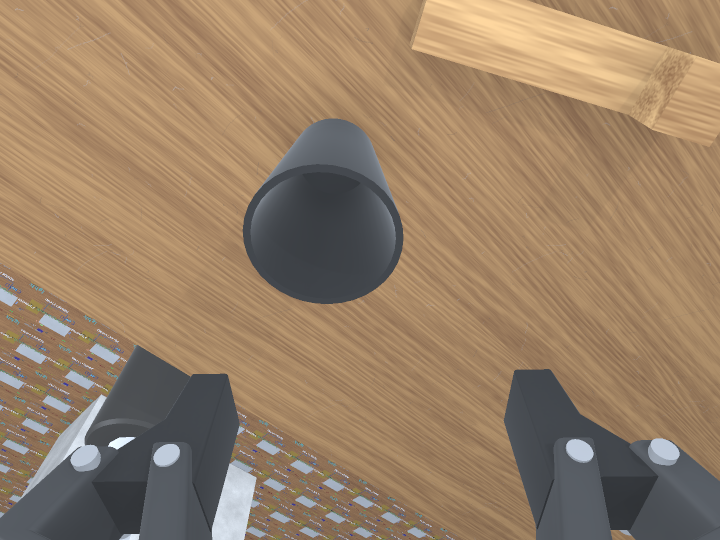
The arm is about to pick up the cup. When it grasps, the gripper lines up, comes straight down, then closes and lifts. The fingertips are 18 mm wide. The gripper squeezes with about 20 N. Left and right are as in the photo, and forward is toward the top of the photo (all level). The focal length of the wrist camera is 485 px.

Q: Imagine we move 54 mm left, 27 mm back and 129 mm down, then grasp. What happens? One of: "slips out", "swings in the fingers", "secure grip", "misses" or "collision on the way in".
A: secure grip

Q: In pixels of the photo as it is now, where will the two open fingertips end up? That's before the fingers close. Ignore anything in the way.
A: (191, 232) and (321, 230)

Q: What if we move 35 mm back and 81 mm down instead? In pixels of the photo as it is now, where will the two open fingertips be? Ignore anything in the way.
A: (289, 305) and (445, 303)
